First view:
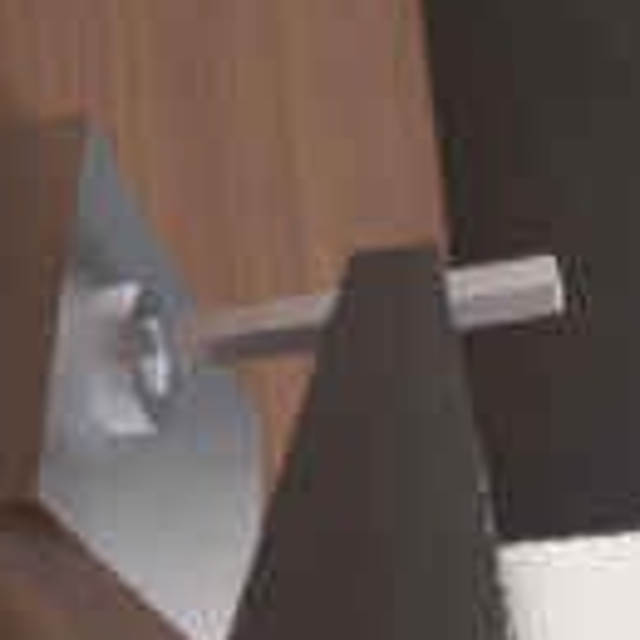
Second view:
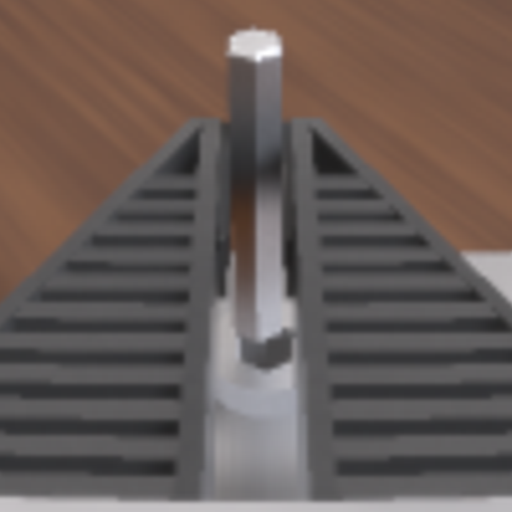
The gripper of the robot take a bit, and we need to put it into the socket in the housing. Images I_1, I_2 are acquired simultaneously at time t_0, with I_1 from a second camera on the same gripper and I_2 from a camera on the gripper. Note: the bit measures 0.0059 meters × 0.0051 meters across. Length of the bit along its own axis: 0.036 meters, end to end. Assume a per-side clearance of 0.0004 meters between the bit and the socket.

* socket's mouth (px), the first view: (154, 357)
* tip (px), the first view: (175, 345)
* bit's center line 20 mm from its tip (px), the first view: (385, 312)
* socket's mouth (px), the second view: (266, 345)
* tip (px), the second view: (257, 327)
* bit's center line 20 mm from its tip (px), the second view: (256, 179)
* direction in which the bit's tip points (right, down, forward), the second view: [0.01, 0.84, 0.55]
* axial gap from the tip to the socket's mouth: 2.4 mm
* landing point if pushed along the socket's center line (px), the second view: (257, 342)
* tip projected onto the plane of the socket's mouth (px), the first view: (151, 347)

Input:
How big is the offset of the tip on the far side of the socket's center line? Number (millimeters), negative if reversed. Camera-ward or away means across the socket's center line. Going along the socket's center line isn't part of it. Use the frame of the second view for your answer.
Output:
0.6

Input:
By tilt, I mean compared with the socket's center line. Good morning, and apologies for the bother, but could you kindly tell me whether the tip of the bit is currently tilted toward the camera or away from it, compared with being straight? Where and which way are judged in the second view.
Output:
Toward
